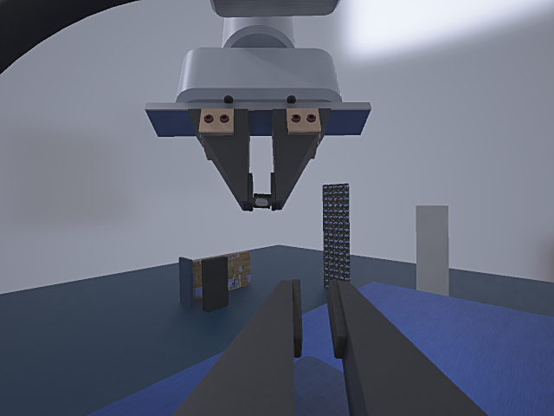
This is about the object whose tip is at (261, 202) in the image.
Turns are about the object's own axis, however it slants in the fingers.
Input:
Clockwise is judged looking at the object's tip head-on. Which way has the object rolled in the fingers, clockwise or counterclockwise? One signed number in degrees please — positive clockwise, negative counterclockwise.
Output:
+5
